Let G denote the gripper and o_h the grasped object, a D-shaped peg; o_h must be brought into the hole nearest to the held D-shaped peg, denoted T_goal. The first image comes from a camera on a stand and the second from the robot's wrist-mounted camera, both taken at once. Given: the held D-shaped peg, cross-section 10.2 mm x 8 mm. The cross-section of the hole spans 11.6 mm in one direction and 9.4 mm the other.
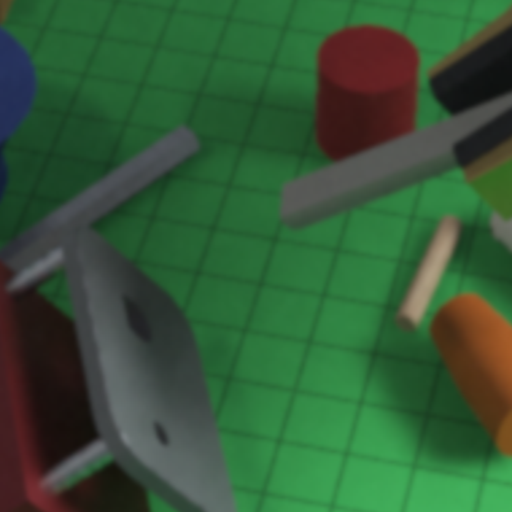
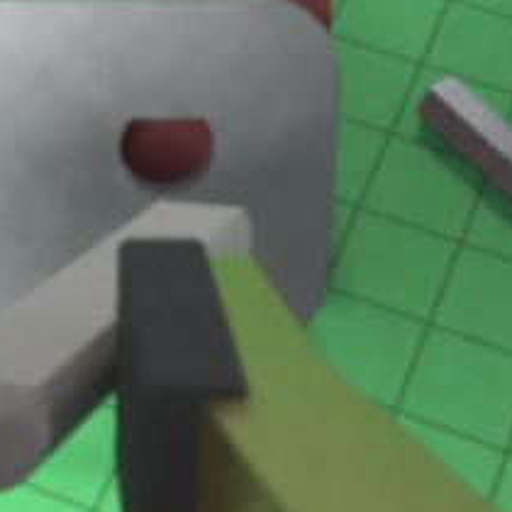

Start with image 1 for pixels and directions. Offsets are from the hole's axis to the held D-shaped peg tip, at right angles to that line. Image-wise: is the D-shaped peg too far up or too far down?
Too far up
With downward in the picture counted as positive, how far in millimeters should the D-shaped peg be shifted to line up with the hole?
+1.8 mm
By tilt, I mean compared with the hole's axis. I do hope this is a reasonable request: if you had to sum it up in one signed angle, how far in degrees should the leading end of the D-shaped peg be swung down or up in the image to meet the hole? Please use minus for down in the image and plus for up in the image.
-9.7°
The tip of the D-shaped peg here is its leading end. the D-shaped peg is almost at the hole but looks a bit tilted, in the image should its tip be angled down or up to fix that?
its tip should be angled down.
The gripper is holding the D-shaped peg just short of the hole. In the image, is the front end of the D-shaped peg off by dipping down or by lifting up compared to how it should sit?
up
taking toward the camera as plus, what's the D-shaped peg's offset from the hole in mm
+1.9 mm
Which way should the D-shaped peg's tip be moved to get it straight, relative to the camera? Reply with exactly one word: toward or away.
toward
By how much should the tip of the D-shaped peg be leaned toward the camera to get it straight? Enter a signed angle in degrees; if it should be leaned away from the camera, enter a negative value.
17.7°
